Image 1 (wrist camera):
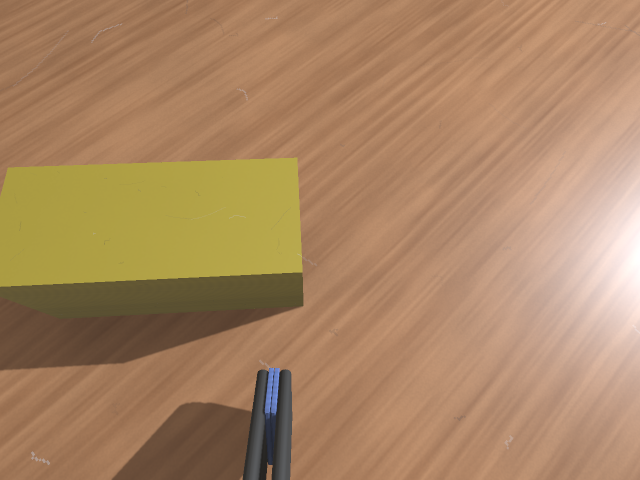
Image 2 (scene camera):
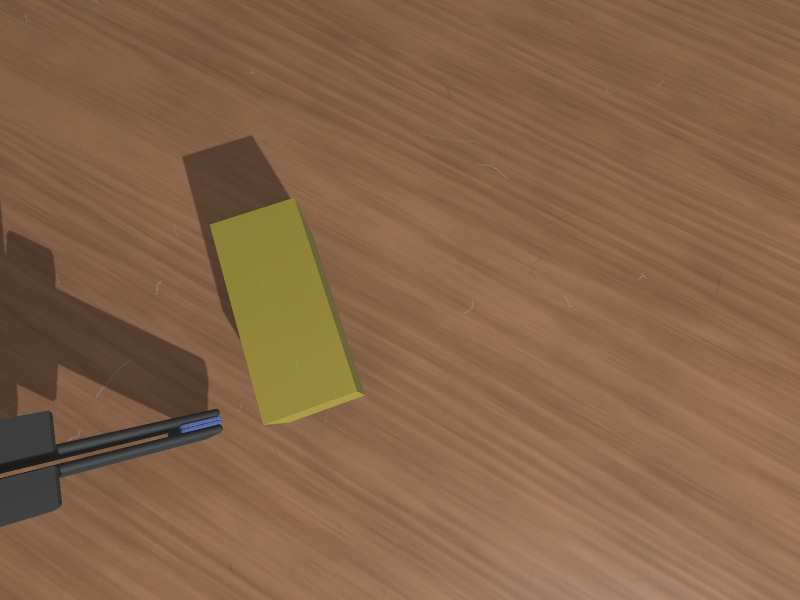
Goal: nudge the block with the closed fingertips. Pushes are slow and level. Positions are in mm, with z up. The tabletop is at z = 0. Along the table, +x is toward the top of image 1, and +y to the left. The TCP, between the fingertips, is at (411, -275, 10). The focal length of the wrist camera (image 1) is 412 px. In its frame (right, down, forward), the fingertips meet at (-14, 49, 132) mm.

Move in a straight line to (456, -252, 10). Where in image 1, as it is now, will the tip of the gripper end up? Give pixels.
(218, 261)

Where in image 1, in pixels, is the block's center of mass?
(170, 243)

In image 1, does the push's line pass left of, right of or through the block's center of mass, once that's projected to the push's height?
Right of it

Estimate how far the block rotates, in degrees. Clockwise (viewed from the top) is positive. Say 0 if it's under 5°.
-21
